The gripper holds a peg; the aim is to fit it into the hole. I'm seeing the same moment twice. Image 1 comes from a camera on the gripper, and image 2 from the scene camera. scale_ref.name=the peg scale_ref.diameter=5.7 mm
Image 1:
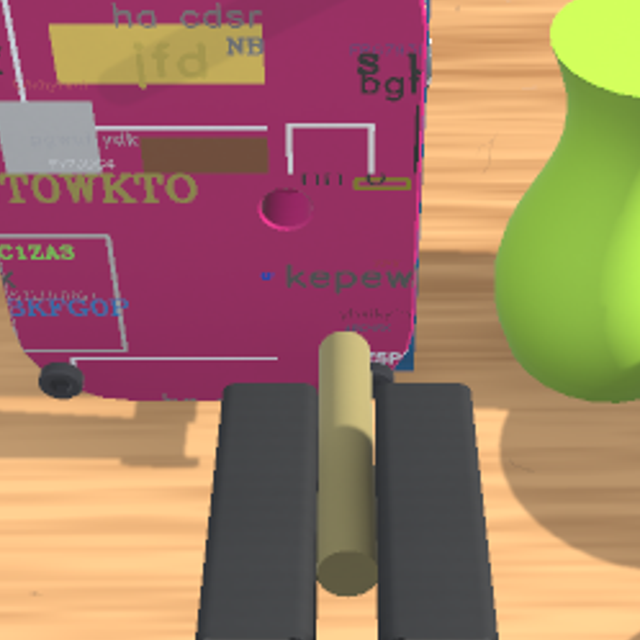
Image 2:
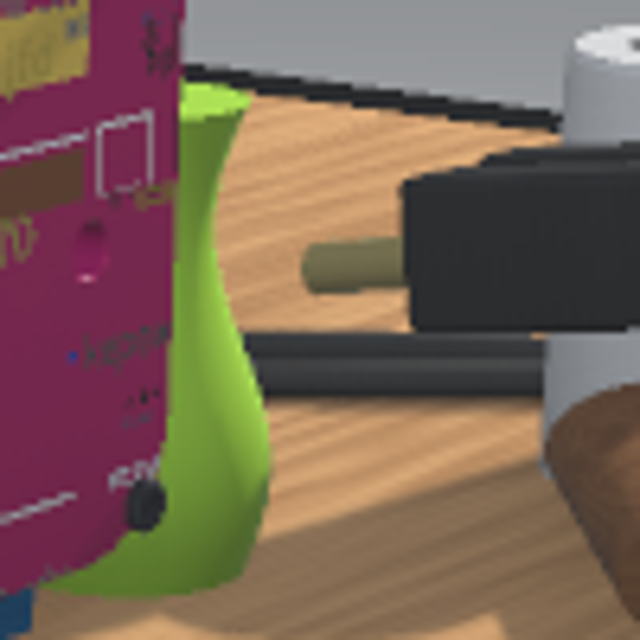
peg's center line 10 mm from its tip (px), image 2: (396, 262)
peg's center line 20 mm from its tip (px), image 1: (346, 466)

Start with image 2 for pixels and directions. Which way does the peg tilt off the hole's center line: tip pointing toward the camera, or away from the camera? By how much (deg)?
away, 2°
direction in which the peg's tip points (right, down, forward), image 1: [-0.01, -0.52, 0.85]
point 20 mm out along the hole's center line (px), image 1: (281, 325)
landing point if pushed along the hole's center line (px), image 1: (344, 210)
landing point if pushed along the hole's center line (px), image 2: (129, 239)
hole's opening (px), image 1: (286, 209)
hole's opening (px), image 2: (91, 249)
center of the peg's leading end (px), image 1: (344, 351)

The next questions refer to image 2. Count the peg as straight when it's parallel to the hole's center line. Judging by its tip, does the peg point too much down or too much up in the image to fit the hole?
down

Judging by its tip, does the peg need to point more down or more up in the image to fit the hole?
up

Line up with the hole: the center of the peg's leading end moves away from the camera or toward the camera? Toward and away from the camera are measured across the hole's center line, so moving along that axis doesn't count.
toward
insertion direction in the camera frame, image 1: [0.00, -0.68, 0.73]
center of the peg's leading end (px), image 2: (316, 269)

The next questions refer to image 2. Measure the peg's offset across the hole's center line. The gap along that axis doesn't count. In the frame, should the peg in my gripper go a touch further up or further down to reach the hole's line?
down

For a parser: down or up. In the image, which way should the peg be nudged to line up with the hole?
down
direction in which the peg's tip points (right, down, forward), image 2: [-0.73, -0.03, 0.68]
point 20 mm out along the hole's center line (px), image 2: (245, 274)
